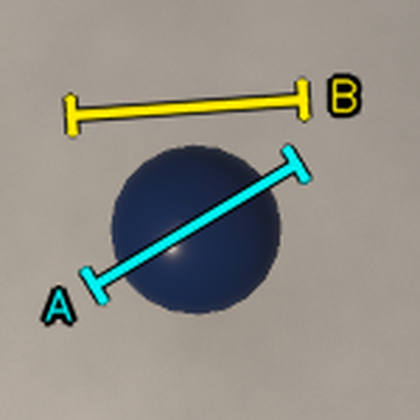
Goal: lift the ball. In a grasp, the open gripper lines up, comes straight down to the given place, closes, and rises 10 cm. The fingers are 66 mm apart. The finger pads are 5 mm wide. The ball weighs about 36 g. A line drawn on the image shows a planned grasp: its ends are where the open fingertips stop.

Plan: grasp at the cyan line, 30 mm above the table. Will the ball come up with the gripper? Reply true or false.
true
